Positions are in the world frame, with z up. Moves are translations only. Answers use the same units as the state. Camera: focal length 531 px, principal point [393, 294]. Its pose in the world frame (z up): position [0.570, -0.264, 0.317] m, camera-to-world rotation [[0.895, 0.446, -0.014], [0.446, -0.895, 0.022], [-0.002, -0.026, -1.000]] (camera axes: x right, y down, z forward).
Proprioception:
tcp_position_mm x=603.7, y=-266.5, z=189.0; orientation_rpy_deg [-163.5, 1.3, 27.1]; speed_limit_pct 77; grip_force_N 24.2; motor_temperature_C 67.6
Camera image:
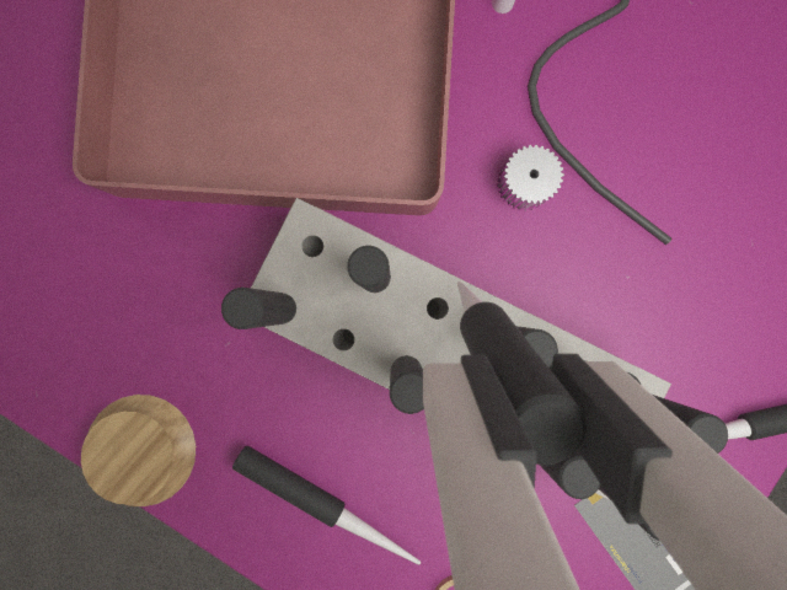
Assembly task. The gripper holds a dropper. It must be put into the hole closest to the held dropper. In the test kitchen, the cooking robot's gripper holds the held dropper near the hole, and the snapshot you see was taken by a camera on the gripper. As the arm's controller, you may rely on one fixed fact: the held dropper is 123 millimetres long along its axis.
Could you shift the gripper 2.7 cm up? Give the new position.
x=603.7, y=-266.5, z=216.0
